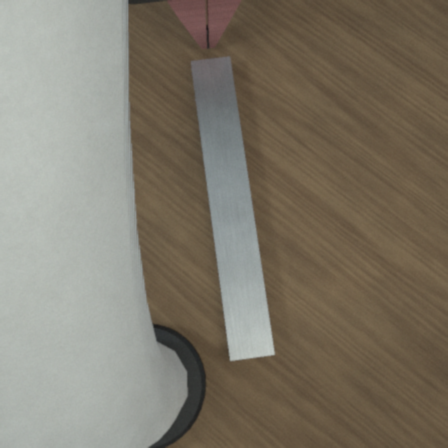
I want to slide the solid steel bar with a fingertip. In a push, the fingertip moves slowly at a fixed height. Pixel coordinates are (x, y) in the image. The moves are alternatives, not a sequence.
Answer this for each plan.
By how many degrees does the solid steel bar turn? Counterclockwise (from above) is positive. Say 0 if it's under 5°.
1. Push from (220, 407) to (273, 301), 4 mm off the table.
10
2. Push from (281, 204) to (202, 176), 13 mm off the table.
10
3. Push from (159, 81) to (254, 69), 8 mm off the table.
-21
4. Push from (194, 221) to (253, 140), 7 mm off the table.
-15
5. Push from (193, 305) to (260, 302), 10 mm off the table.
14
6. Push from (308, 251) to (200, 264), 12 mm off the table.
-23
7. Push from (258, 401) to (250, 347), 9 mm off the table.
0
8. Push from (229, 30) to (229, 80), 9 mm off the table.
0
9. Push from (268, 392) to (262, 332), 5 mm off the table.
0
